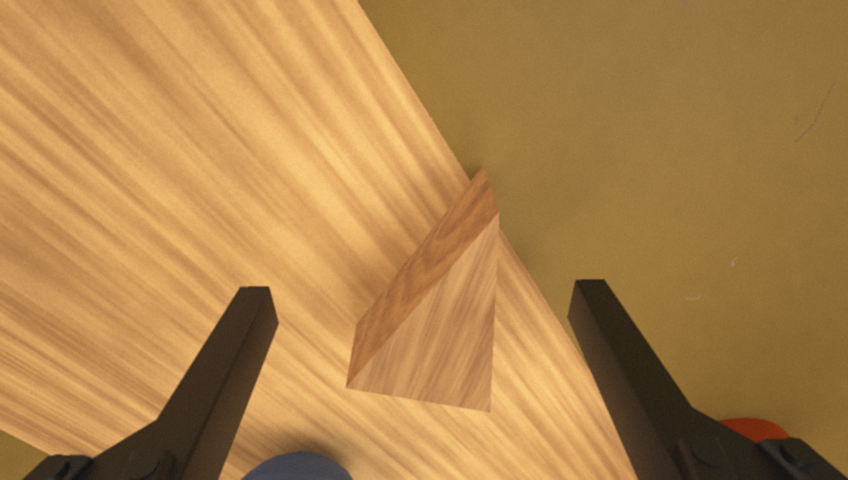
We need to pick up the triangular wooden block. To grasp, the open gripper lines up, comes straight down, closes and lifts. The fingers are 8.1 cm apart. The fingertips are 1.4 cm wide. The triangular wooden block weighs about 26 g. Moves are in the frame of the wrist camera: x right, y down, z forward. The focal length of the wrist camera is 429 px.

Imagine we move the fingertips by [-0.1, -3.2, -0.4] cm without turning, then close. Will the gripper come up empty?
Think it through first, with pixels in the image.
Open fingertips: [265, 185] and [571, 179]
Their height above the table: 0.9 cm
Way in: clear.
The fingers overlap it by 1.9 cm from their tips.
Width at the pads: 0.4 cm
Once gripped, the pads press on it about 20° from head-on.
Weight: about 26 g
Center of mass: [438, 316], 4.1 cm horizontally from the middle of where it's gripped
The pads can hold that.
Answer: No.

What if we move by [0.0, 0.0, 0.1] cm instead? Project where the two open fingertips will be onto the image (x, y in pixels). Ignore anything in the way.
[275, 305] and [570, 299]
